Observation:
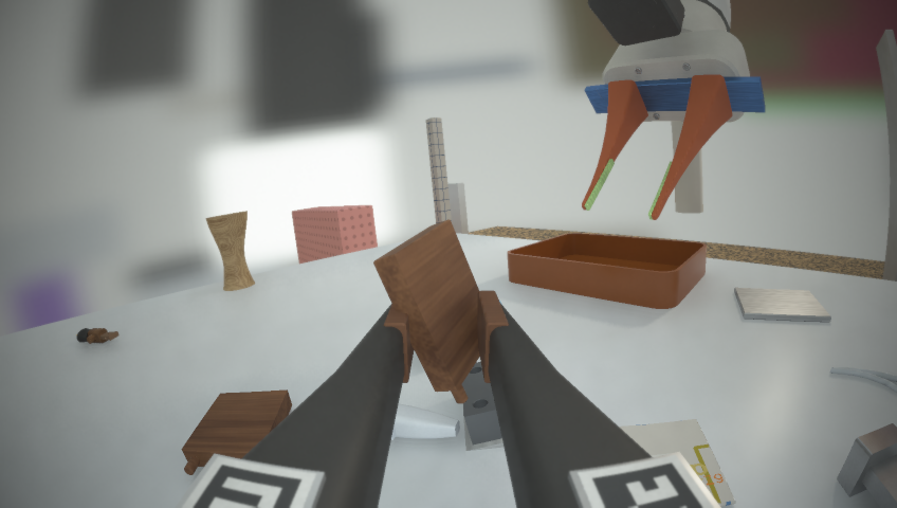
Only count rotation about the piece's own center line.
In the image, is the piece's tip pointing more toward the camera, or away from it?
away

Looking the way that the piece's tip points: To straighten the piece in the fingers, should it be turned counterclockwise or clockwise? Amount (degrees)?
counterclockwise, 28°

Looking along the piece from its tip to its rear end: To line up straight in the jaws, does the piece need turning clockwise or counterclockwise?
clockwise
